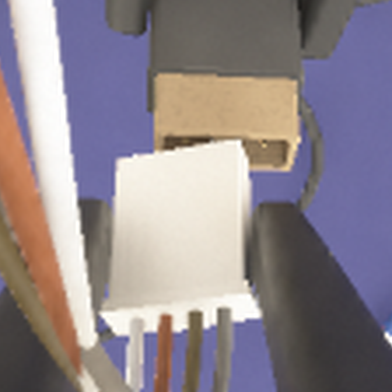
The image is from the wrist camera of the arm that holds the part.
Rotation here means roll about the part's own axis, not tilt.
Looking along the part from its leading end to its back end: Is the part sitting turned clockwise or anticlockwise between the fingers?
Clockwise

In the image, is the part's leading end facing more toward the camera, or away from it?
Away
